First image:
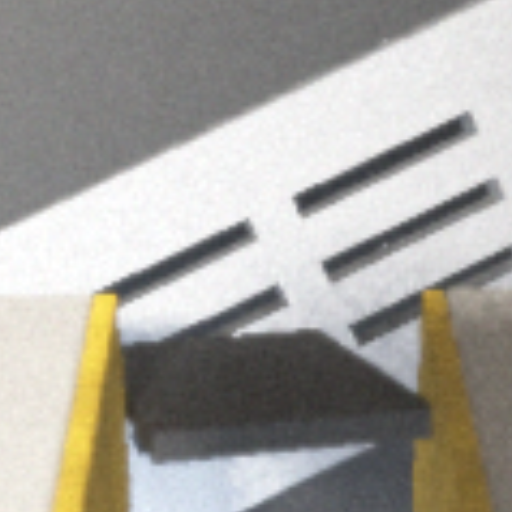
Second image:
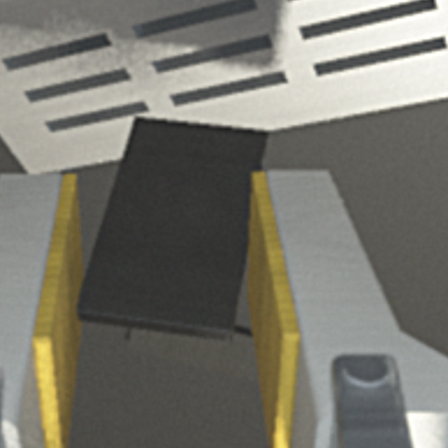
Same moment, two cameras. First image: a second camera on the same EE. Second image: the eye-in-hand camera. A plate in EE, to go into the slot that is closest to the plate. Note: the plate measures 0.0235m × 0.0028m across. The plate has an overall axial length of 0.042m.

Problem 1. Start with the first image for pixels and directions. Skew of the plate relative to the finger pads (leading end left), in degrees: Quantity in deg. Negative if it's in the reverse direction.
12

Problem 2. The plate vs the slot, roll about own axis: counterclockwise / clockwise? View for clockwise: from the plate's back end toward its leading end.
Clockwise

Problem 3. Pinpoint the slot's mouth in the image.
x=194, y=337

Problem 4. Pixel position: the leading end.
x=209, y=348

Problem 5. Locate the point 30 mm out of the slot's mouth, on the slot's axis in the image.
x=241, y=385

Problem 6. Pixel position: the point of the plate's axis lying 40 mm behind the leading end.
x=291, y=428

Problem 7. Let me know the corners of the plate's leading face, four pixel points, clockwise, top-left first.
x=97, y=344, x=316, y=327, x=317, y=352, x=99, y=371

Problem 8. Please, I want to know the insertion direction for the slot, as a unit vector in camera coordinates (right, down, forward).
[-0.22, -0.23, 0.95]

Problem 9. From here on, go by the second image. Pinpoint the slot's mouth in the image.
x=210, y=54

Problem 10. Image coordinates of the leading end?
x=201, y=127

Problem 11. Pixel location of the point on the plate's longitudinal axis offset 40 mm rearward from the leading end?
x=155, y=313

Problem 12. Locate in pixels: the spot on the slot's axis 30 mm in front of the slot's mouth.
x=182, y=170

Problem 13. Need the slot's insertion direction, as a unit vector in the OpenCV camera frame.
[0.18, -0.78, 0.60]

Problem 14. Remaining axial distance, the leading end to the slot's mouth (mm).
17.7 mm

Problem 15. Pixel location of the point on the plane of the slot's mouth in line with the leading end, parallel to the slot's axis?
x=216, y=62

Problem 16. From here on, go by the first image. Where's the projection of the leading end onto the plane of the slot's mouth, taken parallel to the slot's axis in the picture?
x=184, y=324
